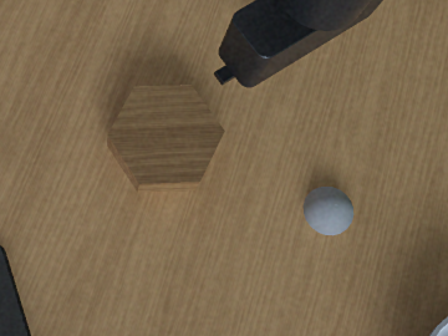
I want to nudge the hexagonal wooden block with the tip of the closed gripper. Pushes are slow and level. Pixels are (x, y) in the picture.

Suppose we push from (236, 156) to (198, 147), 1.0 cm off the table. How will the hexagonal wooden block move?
It slides along with almost no turn.
